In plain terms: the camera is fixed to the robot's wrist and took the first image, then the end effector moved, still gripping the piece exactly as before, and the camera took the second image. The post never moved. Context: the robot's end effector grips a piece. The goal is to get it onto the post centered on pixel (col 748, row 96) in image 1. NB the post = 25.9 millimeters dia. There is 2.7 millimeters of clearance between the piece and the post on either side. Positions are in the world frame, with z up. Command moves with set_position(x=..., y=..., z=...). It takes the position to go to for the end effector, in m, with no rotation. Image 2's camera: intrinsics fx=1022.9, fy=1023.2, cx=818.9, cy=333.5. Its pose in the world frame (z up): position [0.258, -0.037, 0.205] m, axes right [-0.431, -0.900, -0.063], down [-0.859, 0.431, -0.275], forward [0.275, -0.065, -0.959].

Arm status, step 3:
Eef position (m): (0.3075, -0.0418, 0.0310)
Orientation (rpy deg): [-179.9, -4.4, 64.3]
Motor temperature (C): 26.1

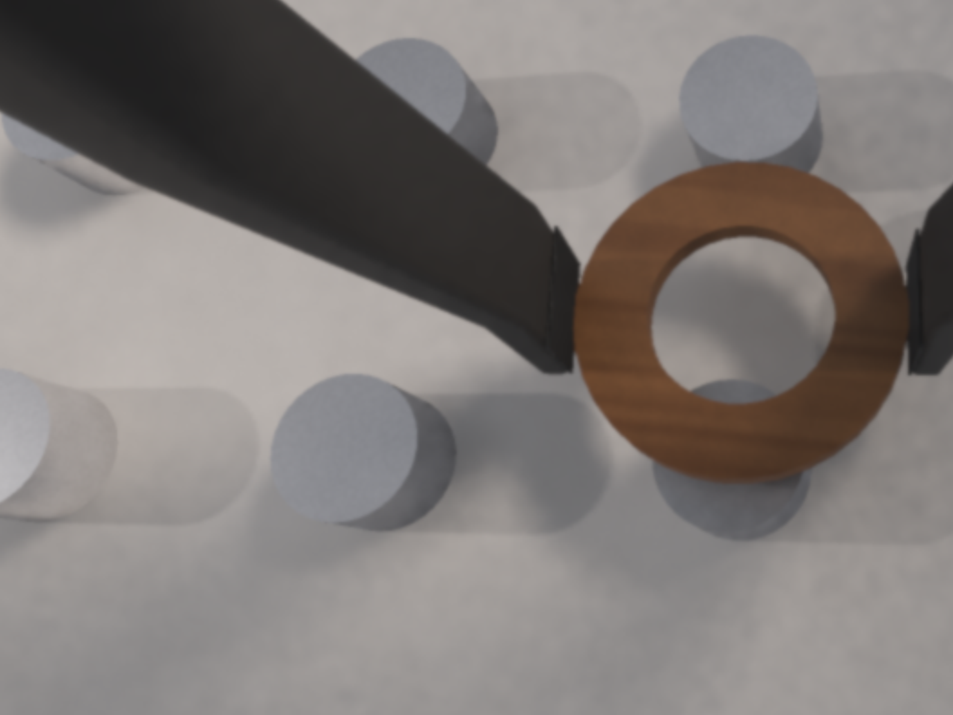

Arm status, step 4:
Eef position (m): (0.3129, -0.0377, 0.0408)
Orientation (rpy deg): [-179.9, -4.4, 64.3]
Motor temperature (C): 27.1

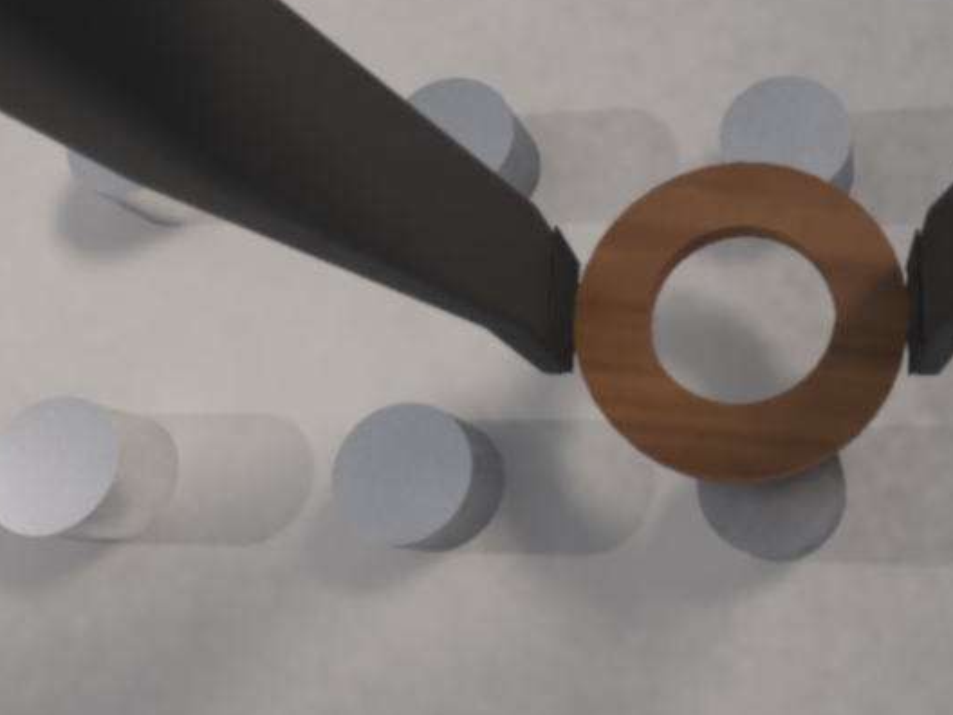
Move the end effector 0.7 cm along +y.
set_position(x=0.3129, y=-0.0307, z=0.0408)
